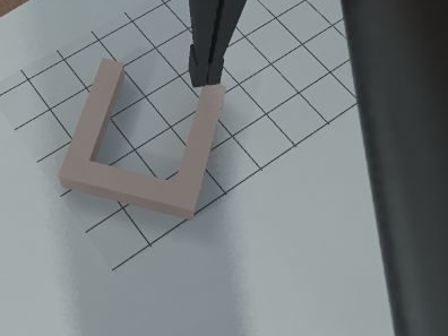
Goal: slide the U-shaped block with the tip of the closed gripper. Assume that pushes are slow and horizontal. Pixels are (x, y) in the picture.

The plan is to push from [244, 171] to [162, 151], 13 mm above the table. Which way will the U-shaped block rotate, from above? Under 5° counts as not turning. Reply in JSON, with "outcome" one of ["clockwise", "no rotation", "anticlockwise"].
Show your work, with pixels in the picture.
In the picture, it goes mostly left.
The center of mass is at [141, 147].
The push's line passes through the center of mass.
Pushing left, through the center of mass, slides it with almost no turn.
Answer: {"outcome": "no rotation"}
